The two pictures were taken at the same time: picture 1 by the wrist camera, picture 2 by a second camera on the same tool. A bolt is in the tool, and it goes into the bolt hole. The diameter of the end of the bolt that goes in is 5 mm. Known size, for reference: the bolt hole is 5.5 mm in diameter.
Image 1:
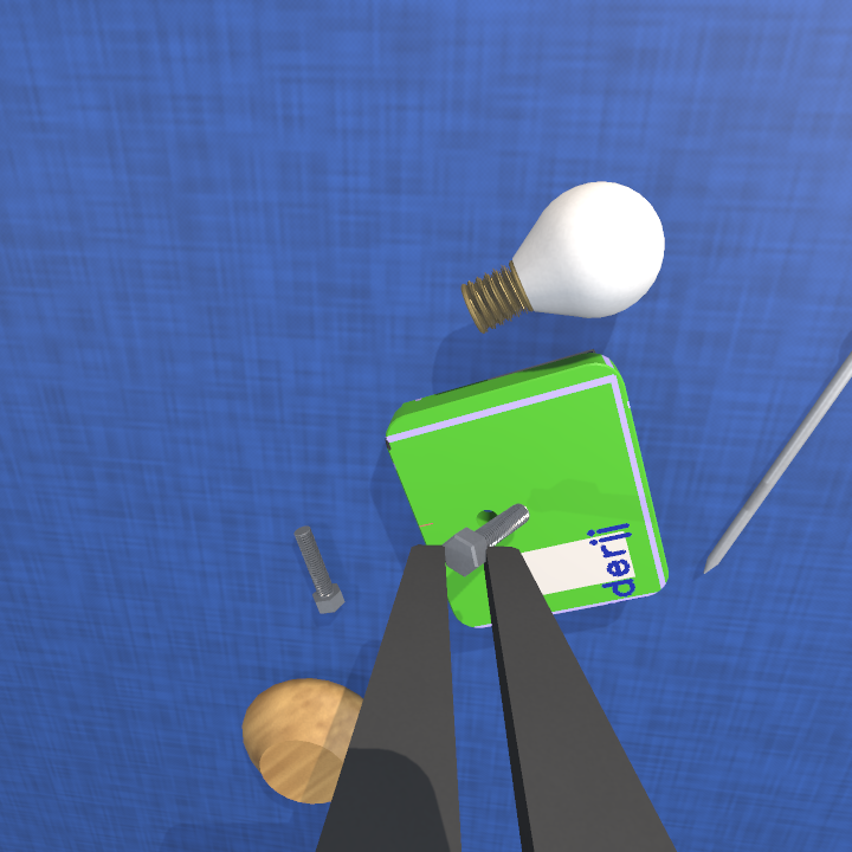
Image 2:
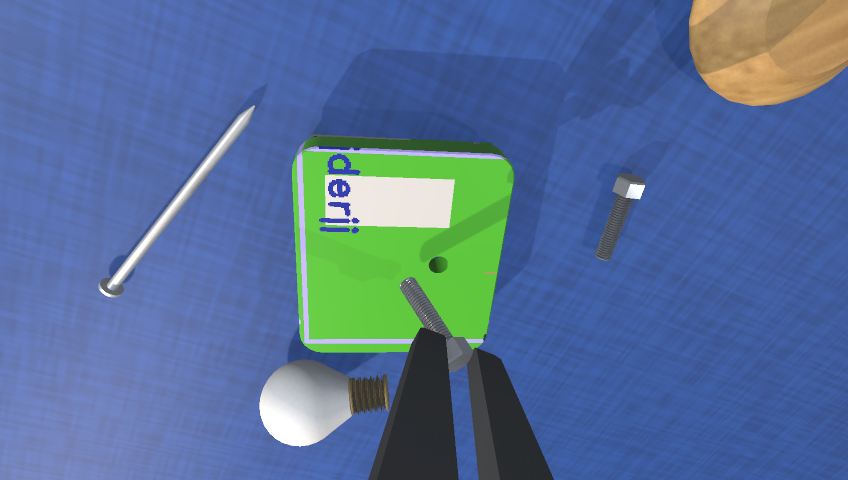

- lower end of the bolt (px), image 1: (520, 513)
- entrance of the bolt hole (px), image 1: (487, 519)
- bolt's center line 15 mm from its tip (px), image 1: (487, 536)
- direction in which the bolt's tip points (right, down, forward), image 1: [0.58, -0.21, 0.78]
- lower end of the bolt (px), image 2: (407, 283)
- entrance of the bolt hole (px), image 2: (438, 264)
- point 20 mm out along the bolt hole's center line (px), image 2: (448, 308)
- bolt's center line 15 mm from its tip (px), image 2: (434, 326)
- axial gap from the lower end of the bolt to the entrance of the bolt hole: 5.1 mm
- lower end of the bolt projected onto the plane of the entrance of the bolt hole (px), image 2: (405, 272)
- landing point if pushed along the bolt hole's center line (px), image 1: (519, 501)
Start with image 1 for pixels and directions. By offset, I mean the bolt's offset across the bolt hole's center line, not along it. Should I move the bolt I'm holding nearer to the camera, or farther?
I should move it farther.
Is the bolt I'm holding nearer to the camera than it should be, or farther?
It's nearer than it should be.
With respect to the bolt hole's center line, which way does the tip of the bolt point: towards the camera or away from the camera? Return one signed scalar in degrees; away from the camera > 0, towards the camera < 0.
10
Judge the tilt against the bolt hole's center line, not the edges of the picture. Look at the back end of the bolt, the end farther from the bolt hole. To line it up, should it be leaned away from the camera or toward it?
Away
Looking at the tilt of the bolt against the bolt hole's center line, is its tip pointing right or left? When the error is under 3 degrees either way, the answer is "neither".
right
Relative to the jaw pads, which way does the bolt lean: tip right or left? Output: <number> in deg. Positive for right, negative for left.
36
